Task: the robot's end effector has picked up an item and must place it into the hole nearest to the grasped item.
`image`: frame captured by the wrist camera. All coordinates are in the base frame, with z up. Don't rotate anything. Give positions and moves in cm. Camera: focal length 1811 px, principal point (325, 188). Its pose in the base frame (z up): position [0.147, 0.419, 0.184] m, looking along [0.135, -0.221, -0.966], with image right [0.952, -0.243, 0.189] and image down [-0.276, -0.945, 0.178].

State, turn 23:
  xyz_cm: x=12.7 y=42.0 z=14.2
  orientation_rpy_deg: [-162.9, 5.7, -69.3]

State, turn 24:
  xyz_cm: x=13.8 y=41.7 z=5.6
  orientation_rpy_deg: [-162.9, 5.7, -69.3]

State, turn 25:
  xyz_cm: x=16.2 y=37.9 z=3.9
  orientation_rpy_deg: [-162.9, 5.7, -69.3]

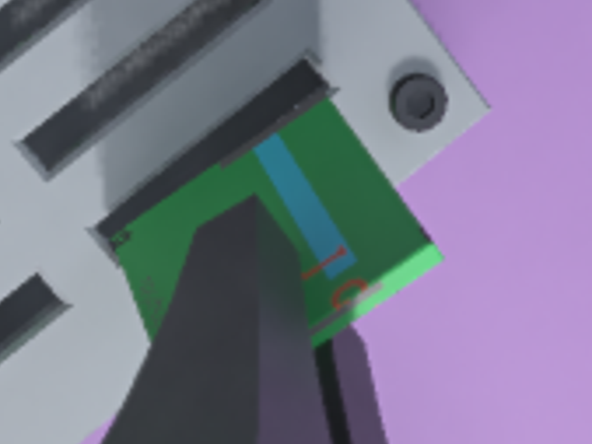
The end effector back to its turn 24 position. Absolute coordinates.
x=13.8 y=41.7 z=5.6
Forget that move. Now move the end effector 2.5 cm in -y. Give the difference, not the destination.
x=0.0 y=-2.5 z=0.0
